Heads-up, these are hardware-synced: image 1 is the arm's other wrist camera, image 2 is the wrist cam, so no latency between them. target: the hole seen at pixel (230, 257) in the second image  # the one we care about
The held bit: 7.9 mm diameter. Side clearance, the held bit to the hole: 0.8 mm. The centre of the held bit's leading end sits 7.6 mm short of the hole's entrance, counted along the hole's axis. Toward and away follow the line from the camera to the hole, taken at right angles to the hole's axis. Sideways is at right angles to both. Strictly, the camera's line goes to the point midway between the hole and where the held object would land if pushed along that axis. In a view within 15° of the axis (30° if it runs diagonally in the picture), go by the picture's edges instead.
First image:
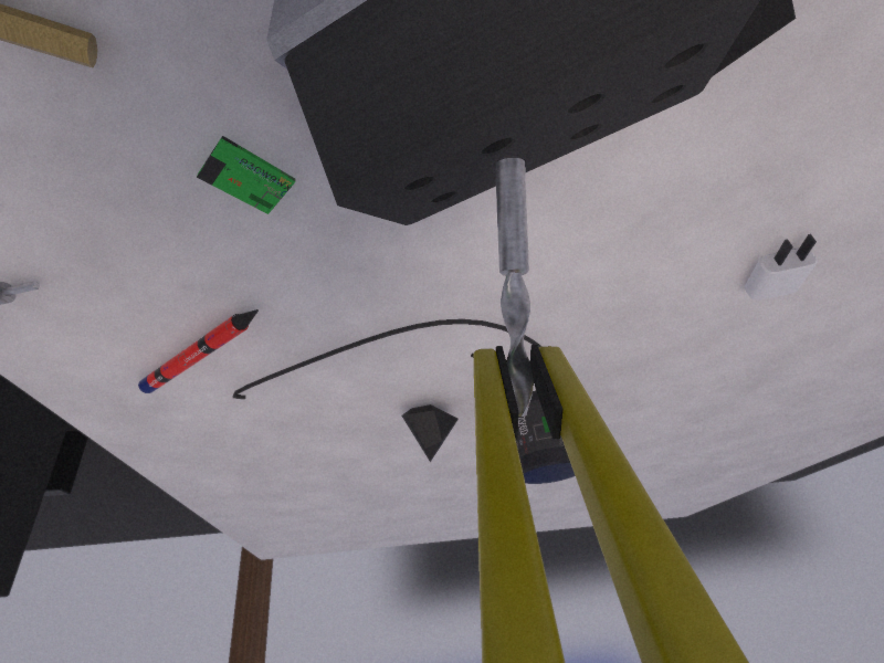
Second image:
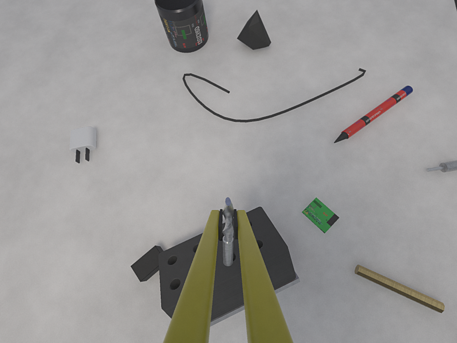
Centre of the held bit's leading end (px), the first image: (509, 160)
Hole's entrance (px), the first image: (497, 147)
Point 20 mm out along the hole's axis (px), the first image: (521, 213)
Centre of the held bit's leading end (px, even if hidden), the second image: (228, 262)
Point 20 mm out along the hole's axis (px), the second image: (222, 242)
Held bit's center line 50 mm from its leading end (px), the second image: (228, 219)
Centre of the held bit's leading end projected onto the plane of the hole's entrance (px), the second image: (230, 267)
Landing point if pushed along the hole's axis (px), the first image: (500, 133)
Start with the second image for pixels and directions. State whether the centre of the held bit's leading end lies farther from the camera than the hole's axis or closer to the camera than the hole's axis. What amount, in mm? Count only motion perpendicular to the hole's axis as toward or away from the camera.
Closer, 9 mm
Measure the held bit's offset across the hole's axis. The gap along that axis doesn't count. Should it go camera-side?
No.
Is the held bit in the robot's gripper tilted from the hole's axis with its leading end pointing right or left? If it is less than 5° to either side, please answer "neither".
Left
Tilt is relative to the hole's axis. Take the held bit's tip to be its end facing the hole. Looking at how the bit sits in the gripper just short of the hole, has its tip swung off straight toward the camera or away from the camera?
Its tip has swung 9° away from the camera.
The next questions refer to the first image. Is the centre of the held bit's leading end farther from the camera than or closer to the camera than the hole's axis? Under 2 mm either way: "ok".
Closer
